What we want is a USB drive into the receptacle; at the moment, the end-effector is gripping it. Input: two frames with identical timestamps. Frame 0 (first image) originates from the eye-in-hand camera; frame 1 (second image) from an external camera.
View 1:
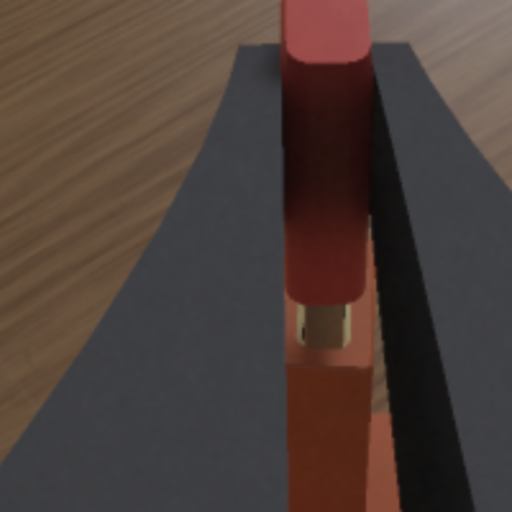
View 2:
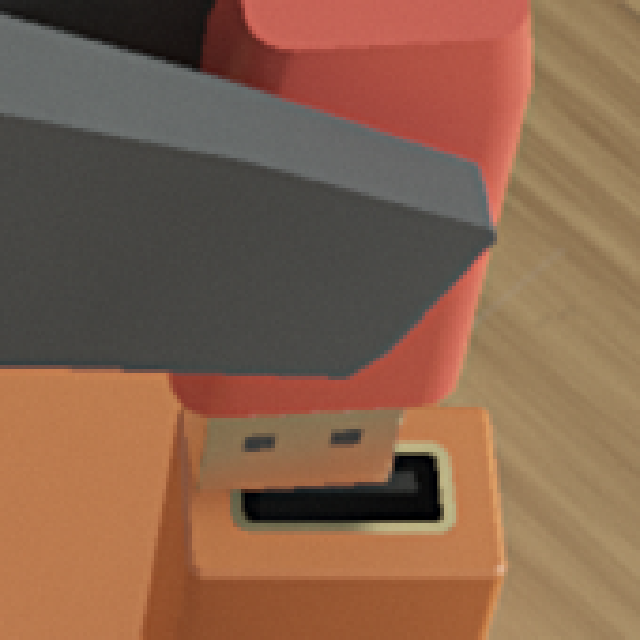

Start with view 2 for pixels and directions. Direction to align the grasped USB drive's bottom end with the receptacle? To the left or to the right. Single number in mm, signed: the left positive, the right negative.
-4
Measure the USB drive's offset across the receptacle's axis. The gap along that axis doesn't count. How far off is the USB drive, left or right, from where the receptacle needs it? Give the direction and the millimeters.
4 mm left
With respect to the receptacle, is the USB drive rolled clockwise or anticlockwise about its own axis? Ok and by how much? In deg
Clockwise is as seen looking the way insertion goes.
Anticlockwise, 4.2°
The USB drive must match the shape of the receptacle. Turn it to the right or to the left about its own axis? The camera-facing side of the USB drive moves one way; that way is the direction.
Left
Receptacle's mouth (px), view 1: (325, 298)
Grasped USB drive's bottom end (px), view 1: (322, 306)
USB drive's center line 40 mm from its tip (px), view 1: (325, 71)
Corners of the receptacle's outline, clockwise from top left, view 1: (306, 255), (347, 257), (344, 343), (301, 341)
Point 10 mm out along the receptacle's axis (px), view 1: (325, 247)
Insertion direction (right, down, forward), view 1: [0.01, 0.74, 0.68]
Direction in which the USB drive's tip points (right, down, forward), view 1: [0.01, 0.74, 0.68]
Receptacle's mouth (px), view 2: (340, 487)
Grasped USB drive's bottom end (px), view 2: (287, 456)
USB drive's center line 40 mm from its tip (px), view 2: (362, 82)
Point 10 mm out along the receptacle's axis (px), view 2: (359, 402)
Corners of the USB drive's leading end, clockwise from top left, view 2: (185, 430), (378, 419), (389, 482), (195, 494)
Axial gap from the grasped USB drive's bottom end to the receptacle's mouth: 3 mm
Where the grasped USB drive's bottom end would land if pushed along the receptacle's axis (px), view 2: (281, 484)
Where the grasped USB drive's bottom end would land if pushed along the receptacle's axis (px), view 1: (322, 323)
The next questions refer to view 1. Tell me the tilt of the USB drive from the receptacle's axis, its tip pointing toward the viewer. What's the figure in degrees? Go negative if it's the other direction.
0.0
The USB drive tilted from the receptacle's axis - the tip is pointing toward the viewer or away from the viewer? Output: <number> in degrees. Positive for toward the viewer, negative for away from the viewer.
0.0
